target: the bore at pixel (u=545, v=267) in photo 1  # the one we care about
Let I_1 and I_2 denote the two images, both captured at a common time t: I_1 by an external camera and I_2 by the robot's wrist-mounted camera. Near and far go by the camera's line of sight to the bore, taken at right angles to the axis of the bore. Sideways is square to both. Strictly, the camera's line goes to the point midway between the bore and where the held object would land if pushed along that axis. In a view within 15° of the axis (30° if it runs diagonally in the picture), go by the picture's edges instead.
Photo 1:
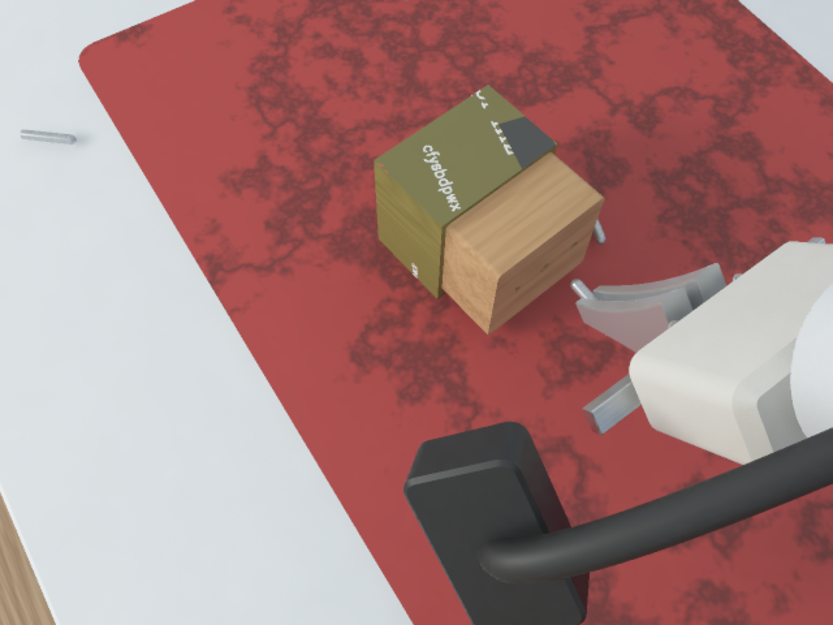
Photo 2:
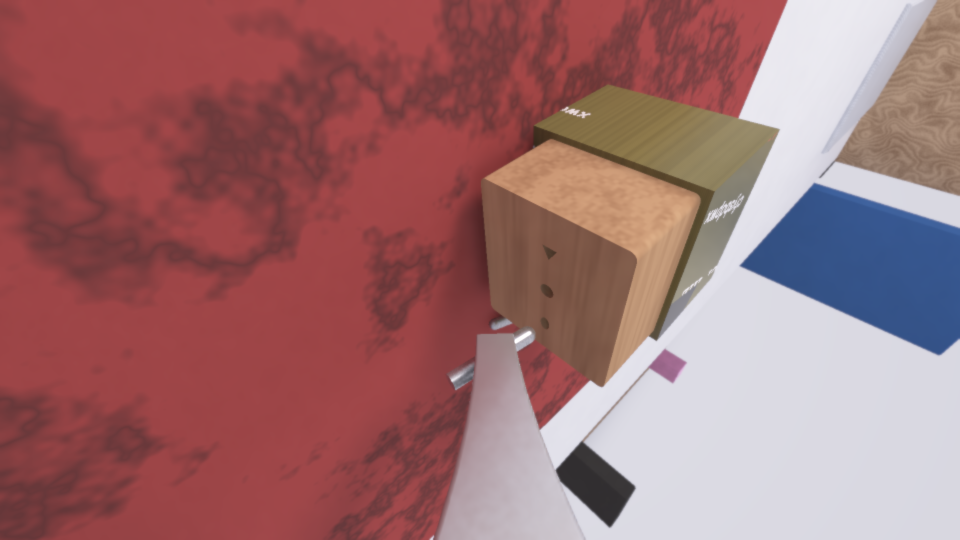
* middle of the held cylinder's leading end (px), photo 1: (572,280)
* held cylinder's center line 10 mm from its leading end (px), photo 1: (587,296)
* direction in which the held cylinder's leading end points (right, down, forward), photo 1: [-0.64, -0.75, 0.19]
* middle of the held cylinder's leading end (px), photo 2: (533,330)
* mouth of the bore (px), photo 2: (546,291)
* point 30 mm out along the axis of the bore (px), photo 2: (486,342)
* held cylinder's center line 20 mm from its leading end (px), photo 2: (482,362)
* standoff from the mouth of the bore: 15.9 mm
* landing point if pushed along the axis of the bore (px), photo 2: (564,303)
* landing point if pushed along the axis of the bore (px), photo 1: (548,258)

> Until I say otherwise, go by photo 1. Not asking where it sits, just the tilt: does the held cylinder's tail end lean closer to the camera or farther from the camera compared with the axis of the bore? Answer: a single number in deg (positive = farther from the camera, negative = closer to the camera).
9

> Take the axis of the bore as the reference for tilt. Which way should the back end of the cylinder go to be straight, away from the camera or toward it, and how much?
Toward the camera, 9 degrees.

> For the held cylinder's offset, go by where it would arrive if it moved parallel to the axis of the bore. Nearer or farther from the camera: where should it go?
farther

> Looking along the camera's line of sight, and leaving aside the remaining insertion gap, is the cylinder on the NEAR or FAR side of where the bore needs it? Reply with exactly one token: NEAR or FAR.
NEAR

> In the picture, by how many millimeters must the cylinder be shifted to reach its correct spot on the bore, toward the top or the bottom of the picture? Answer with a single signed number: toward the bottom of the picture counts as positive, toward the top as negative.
+4.2 mm

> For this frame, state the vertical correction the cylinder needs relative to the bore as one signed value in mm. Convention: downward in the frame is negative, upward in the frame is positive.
-4.2 mm

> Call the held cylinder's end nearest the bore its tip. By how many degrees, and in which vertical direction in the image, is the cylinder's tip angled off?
5° up

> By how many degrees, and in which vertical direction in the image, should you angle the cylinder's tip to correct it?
5° down

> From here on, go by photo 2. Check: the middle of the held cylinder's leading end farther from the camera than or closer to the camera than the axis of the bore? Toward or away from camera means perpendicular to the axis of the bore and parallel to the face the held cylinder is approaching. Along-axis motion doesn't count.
closer
